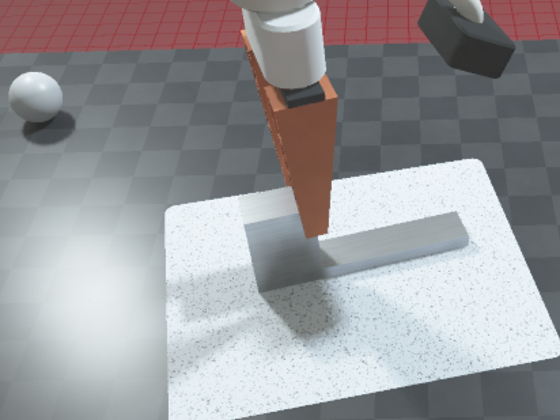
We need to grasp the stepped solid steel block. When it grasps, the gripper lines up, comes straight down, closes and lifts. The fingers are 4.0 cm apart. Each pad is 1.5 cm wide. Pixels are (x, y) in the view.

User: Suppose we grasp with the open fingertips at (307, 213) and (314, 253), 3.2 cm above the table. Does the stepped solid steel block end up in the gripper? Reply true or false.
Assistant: true
